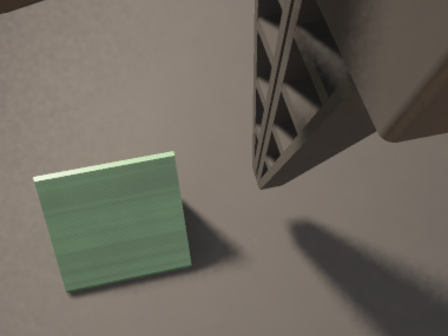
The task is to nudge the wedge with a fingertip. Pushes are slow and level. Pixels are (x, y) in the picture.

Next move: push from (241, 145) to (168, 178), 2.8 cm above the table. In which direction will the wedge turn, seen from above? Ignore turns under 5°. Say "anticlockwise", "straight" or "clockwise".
straight
